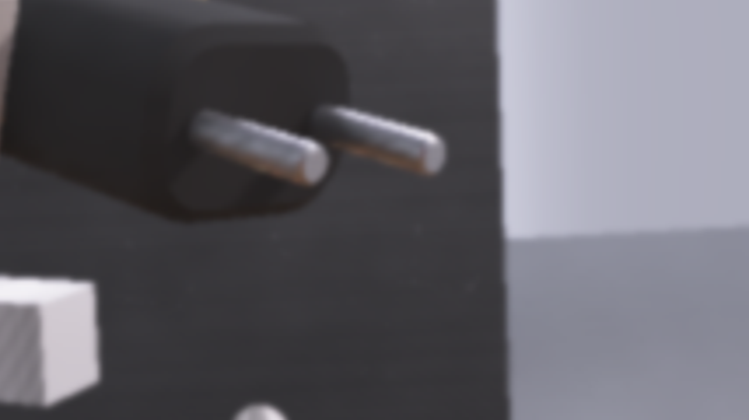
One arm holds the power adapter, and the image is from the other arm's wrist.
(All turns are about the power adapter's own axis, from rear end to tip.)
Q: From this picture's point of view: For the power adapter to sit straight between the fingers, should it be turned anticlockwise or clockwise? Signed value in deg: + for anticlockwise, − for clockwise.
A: -3.2
